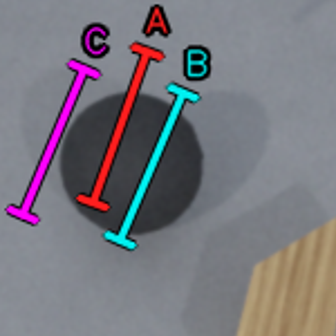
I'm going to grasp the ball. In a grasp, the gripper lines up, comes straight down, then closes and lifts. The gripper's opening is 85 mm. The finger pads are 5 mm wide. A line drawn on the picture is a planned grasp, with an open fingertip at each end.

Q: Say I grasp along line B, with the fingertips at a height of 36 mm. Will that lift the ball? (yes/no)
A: yes
